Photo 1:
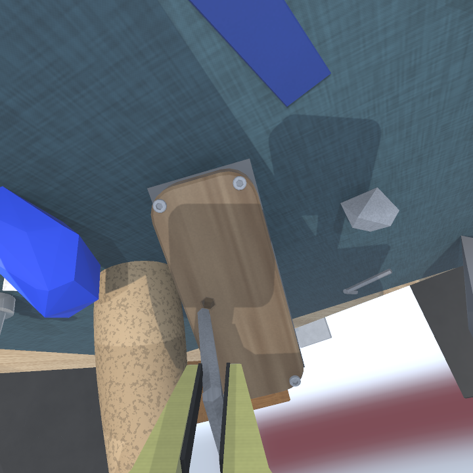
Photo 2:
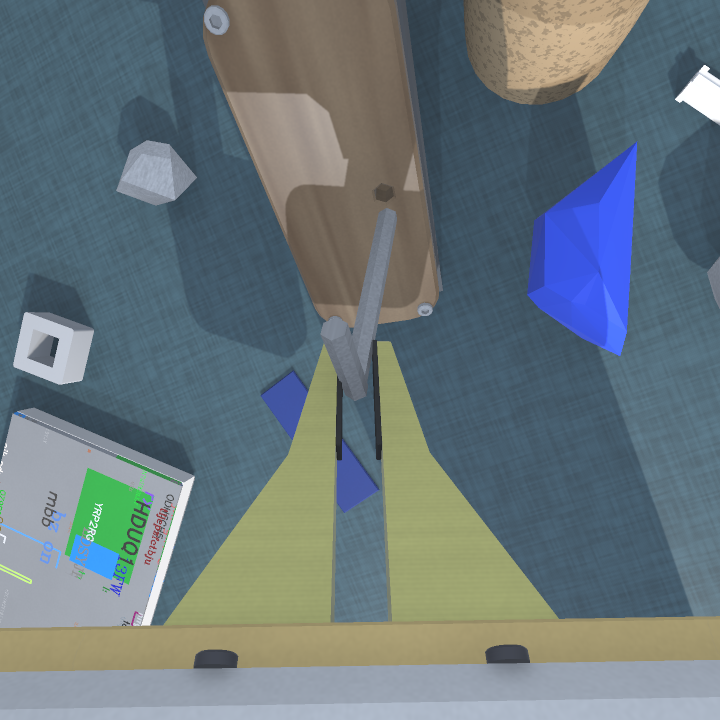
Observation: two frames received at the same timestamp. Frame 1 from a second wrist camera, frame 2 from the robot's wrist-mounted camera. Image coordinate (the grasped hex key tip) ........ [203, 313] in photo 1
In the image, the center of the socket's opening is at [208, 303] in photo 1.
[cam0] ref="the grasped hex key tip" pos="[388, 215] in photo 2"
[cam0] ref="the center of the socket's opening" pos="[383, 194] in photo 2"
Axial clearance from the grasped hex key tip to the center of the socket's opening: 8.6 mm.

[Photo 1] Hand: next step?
Swing the grasped hex key's rear end 6.4° to the left and 7.5° further from the camera, pivoting on its leading end. Roll it 3.0° anticlockwise, as seen from its rear end. Move the grasped hex key 1.2 mm to the right. Then guide it straight in.
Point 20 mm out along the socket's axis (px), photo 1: [204, 331]
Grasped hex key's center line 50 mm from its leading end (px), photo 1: [213, 398]
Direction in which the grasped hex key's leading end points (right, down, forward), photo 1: [-0.15, -0.18, 0.97]
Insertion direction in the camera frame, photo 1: [-0.02, -0.29, 0.96]
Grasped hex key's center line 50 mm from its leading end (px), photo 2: [355, 377]
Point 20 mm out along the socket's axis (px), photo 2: [383, 240]
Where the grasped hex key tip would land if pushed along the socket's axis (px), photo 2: [388, 196]
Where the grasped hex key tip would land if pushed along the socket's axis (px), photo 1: [205, 302]
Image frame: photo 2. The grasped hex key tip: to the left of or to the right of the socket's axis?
Right
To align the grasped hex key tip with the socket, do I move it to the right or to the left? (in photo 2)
Left
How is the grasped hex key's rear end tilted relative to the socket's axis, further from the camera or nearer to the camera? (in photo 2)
Further
